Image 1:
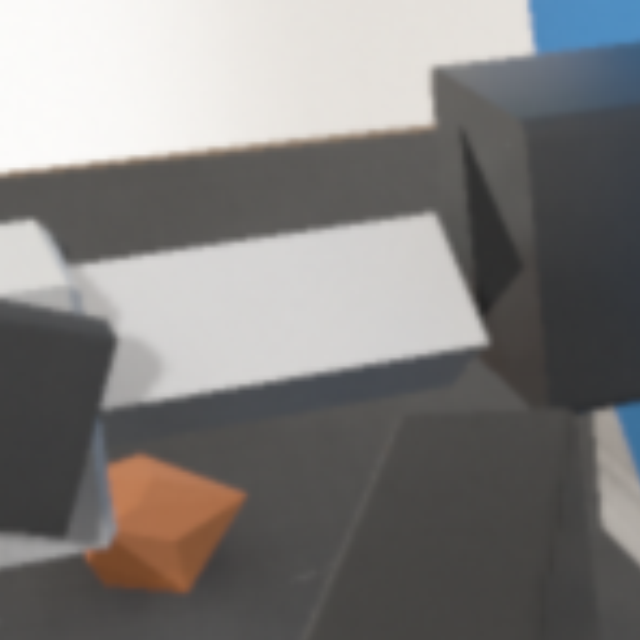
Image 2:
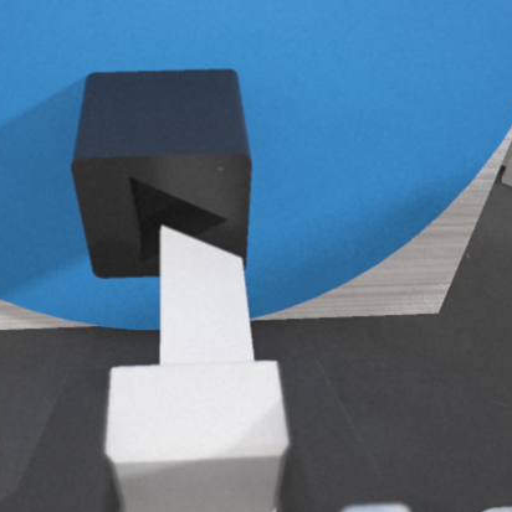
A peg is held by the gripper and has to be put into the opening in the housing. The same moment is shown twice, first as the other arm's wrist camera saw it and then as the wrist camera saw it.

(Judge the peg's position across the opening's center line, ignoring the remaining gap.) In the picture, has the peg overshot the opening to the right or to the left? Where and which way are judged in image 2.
It has overshot to the right.
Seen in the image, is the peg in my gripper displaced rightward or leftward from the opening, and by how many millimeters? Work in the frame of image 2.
Rightward, 4 mm
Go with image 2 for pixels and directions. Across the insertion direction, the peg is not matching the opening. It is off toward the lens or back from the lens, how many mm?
Back from the lens, 6 mm.
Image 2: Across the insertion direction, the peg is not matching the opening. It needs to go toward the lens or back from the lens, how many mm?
Toward the lens, 6 mm.
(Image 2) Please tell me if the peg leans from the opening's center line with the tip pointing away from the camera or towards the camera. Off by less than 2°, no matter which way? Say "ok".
ok
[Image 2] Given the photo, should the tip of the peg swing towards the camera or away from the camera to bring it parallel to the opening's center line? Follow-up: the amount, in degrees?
0°
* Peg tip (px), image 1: (457, 314)
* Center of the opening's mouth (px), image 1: (486, 237)
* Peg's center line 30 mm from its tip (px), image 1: (126, 369)
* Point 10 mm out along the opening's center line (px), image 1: (383, 253)
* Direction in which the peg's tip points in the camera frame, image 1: [0.90, -0.17, 0.41]
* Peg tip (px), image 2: (190, 260)
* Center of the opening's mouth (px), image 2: (166, 221)
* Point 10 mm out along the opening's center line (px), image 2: (166, 257)
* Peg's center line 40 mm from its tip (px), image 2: (197, 438)
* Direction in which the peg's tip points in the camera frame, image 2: [-0.05, -0.77, 0.63]
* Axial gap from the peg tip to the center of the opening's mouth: 5 mm
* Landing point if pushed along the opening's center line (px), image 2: (189, 244)
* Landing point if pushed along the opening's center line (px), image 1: (505, 306)
